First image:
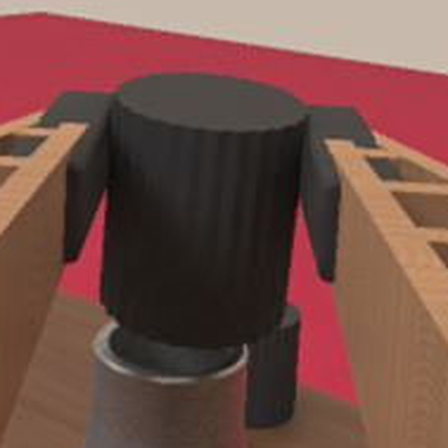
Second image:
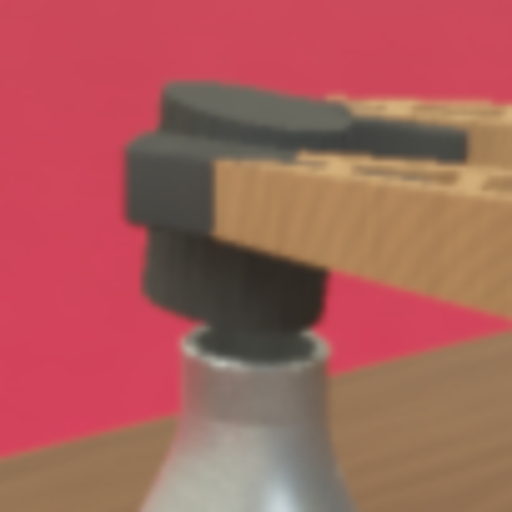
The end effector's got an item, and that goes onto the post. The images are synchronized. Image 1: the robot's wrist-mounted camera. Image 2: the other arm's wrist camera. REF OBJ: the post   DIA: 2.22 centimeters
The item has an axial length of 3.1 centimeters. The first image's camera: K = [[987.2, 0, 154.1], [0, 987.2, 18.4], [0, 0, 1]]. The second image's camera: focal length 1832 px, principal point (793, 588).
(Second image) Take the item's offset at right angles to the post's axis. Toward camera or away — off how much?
4 mm away from the camera.
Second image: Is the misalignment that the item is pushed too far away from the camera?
Yes
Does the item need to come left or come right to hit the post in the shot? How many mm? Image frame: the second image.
Right, 4 mm
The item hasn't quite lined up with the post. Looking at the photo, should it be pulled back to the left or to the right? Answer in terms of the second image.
It should be pulled back to the right.
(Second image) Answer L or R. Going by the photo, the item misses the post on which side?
L
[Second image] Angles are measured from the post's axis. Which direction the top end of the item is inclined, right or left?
It is inclined to the right.
